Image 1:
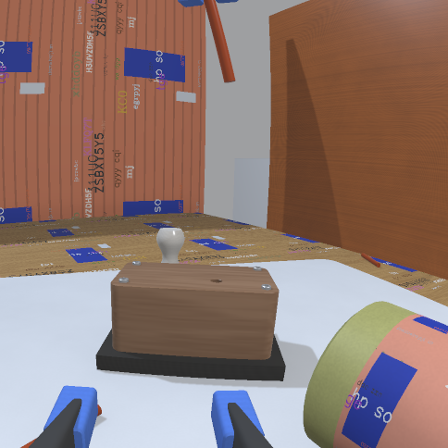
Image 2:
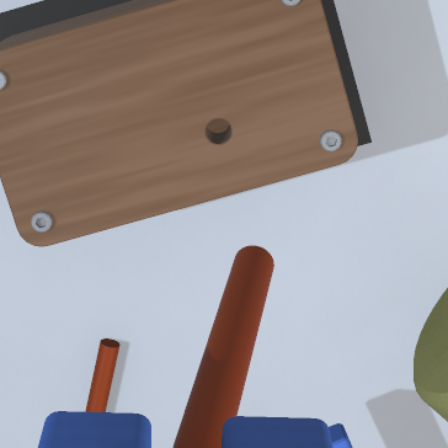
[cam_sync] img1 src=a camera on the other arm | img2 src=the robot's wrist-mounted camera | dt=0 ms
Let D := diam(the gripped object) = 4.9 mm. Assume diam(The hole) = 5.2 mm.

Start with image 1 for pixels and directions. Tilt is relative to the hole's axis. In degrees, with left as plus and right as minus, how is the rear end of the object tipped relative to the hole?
+12°

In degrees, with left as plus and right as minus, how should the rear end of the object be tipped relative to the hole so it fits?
-12°

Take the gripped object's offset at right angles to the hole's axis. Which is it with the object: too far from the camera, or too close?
Too far from the camera, 1.3 mm.

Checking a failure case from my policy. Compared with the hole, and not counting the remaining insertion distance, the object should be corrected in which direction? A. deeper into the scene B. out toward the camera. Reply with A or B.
B

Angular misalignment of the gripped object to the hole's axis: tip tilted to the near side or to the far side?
far side

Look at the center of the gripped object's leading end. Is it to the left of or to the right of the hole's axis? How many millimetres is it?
3.2 mm right

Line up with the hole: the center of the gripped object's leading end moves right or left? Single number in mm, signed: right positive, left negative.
-3.2
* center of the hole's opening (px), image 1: (216, 280)
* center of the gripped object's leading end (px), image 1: (229, 81)
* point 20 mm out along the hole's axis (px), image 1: (218, 235)
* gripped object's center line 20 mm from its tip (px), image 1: (219, 37)
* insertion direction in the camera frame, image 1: [-0.01, 0.96, 0.28]
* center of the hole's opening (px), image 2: (218, 131)
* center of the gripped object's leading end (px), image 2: (254, 263)
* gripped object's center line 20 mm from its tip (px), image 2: (228, 354)
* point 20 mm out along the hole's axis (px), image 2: (220, 154)
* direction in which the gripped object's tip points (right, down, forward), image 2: [0.19, -0.31, 0.93]
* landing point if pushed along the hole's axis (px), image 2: (232, 121)
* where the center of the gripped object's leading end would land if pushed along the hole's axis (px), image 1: (223, 280)
